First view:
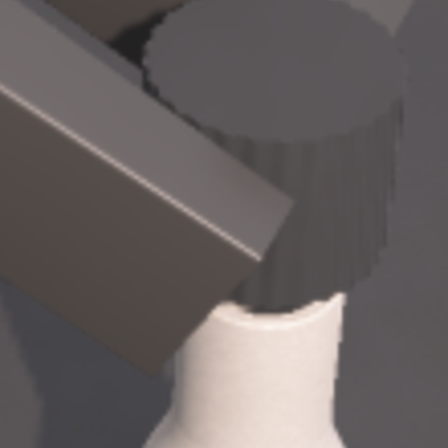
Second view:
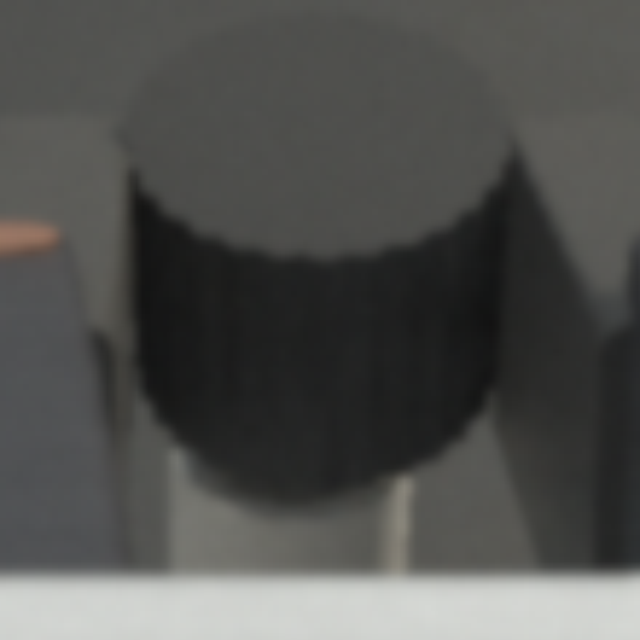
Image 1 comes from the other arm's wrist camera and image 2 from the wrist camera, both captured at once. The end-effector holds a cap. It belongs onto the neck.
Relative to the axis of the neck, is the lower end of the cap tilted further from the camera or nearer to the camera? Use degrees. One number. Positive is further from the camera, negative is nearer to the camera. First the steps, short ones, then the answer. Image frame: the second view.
If it were straight, the cap would be seen about 46° from end-on
It's seen about 46° from end-on
Its back end leans 46 - 46 = 0°
=> 0
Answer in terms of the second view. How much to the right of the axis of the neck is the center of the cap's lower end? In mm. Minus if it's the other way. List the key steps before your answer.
Lower end at x=316, y=362, neck at x=292, y=434
Gap along the axis ≈ 6.5 mm
Pushed straight on, it lands at x=313, y=435
Its miss has a component of 21.1 px to the right
Scale that way ≈ 15.55 px/mm
Offset = 21.1 / 15.55 = 1.4 mm
=> 1.4
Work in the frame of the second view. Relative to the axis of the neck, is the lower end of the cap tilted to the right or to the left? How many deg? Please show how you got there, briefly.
Lower end at x=316, y=362
10 mm back along its center line: x=316, y=242
If it were straight, that would be at x=321, y=242
The difference has a component of 4.3 px to the left
At about 16.52 px/mm, that's 4.3 / 16.52 = 0.3 mm
Its back end leans asin(0.3 / 10) = 2° that way, so its lower end points to the right
=> 2 degrees right
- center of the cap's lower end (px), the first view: x=260, y=225
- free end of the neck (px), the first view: x=262, y=268
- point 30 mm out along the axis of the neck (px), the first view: x=282, y=13
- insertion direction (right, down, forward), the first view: [0.04, 0.76, 0.65]
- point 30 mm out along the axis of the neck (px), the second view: x=304, y=65
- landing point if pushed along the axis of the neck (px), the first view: x=256, y=277
